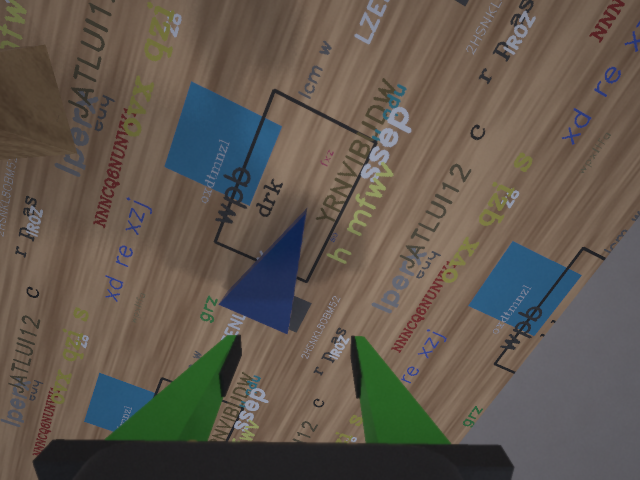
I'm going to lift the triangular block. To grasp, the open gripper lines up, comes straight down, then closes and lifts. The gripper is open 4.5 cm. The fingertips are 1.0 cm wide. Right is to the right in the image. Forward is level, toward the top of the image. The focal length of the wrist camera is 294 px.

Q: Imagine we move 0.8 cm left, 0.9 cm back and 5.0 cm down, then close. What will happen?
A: A finger hits the triangular block on the way in.

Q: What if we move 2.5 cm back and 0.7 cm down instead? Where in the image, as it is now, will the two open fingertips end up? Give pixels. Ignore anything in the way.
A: (249, 380) and (347, 381)

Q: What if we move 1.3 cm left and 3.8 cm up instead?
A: (163, 425) and (319, 427)

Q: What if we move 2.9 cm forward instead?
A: (236, 280) and (352, 281)
